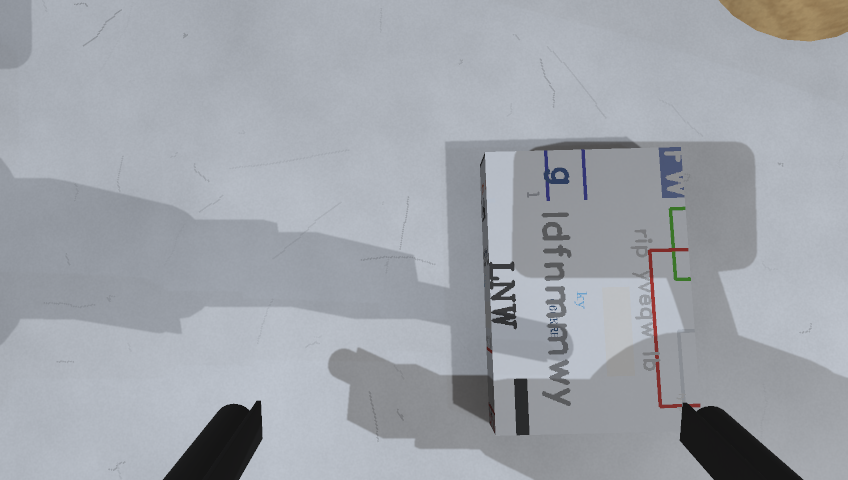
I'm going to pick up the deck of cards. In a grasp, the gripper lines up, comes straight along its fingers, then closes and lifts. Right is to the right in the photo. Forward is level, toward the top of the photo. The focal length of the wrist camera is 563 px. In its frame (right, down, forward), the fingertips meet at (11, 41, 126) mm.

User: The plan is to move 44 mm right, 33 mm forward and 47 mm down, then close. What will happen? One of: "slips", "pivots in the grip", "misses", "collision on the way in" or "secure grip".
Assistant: secure grip

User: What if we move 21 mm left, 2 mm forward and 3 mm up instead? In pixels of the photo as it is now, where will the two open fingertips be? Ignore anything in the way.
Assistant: (161, 414) and (589, 416)

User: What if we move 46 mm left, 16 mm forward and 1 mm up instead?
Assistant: (61, 345) and (475, 347)

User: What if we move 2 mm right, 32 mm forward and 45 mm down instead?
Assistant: (312, 284) and (615, 285)

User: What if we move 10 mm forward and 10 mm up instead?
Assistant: (250, 380) and (699, 381)

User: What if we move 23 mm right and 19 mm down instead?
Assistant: (374, 404) and (738, 405)
